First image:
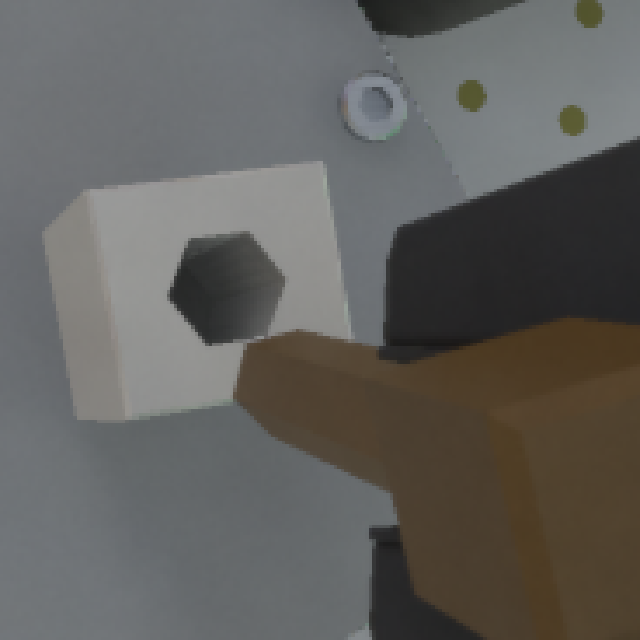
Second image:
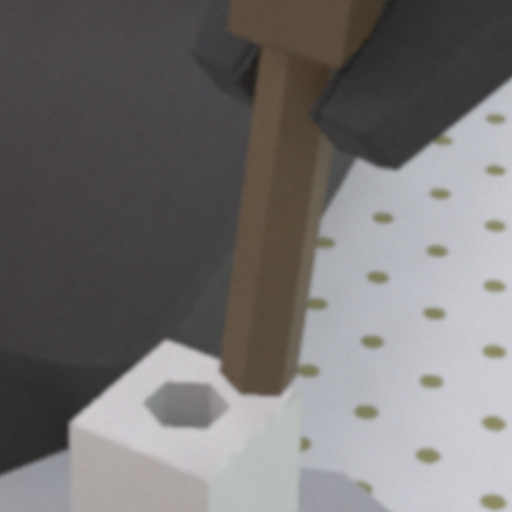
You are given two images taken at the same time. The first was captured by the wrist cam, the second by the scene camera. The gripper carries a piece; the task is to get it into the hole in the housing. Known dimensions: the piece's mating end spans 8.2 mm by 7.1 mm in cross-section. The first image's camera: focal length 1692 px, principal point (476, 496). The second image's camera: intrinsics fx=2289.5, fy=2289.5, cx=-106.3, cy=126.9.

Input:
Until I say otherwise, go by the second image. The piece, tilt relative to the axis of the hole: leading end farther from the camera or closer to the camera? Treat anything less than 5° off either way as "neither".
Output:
neither
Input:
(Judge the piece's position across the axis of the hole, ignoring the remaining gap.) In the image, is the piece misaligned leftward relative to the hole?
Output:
No
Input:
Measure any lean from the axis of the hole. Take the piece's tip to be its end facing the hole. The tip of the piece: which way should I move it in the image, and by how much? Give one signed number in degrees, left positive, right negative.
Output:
-5°
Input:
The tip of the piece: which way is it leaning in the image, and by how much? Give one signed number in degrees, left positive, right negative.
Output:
5°
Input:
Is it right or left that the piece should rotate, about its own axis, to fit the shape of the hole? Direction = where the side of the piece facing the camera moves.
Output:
Left
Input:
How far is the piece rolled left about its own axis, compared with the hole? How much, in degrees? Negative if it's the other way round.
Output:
-6
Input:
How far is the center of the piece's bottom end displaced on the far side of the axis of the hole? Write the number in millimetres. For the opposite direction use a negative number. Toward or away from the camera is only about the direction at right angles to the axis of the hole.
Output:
-2.6
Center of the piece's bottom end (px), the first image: (283, 382)
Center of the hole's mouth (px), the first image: (227, 288)
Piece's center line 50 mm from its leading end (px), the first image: (543, 472)
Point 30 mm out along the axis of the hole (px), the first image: (328, 253)
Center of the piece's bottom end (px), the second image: (257, 374)
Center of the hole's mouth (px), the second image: (186, 404)
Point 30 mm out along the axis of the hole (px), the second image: (188, 166)
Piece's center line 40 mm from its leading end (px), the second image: (304, 51)
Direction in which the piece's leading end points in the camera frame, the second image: [-0.02, 0.83, 0.55]
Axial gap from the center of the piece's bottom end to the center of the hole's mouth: 6.3 mm
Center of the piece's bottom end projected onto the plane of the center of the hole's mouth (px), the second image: (256, 421)
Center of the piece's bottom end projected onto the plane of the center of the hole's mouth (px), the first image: (265, 384)
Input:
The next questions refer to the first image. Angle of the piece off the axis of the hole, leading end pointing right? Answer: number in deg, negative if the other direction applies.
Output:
-1
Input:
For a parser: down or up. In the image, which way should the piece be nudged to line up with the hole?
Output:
up
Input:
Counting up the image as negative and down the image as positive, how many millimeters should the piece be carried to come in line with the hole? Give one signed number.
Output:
-7.4 mm
